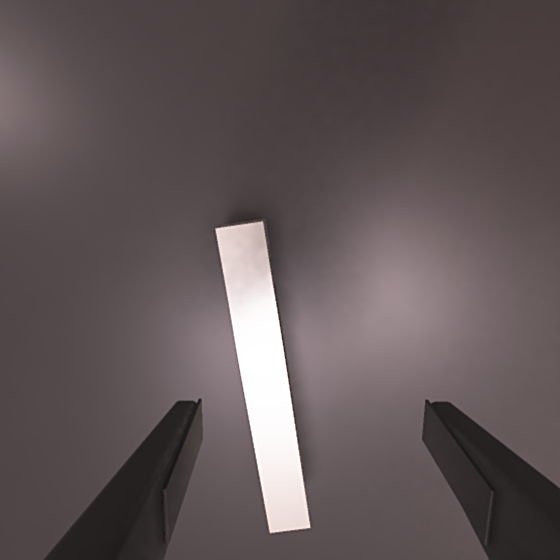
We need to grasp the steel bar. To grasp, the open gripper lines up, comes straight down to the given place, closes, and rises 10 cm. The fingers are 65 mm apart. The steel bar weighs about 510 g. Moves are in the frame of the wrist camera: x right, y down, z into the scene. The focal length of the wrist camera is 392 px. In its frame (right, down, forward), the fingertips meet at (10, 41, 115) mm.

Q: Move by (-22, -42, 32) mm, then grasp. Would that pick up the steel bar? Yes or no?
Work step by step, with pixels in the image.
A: Open fingertips: (161, 277) and (333, 278)
Their height above the table: 30 mm
Way in: clear.
Between the pads: nothing. They close 3 mm short of it.
Answer: No

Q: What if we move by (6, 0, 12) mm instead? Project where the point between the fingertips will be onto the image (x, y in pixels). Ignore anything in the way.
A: (329, 406)

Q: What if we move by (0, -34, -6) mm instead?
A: (314, 304)

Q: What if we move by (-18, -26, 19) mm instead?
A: (257, 324)
